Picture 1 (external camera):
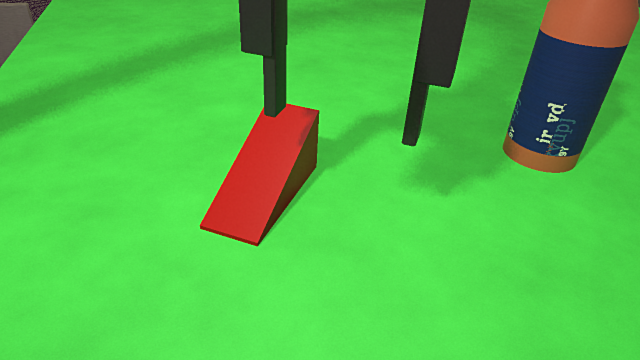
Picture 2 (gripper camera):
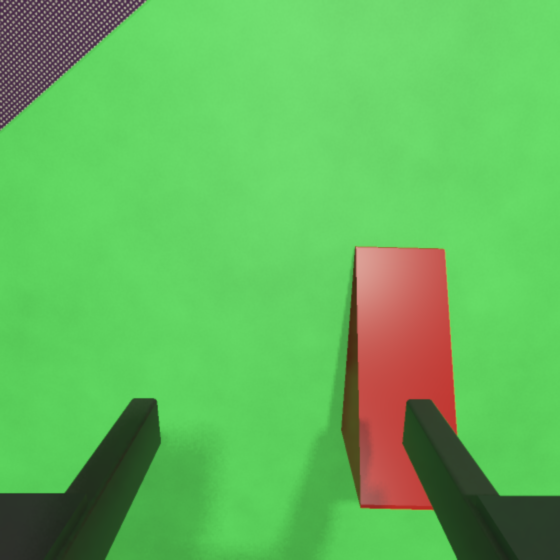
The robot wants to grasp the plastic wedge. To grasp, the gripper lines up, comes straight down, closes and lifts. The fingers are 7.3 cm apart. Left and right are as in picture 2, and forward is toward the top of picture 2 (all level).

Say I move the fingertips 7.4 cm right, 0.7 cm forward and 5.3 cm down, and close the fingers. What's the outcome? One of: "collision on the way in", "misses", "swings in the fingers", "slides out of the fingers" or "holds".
collision on the way in
